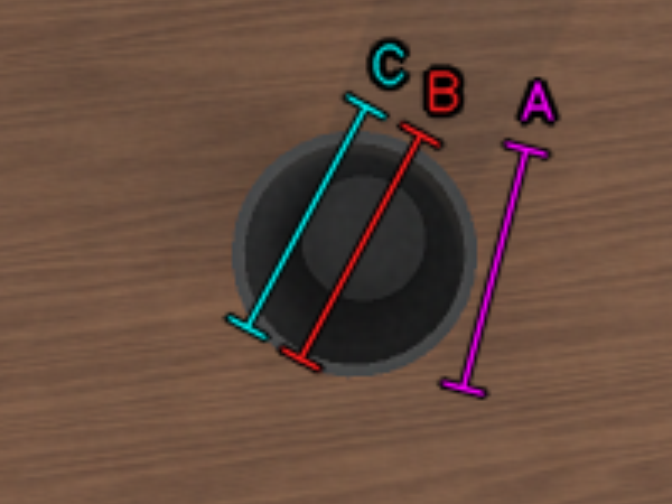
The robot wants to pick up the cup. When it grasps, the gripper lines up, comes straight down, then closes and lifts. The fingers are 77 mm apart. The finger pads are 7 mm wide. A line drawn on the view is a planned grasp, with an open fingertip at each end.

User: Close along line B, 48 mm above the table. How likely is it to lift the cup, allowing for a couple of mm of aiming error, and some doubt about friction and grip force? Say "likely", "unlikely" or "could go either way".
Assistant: likely
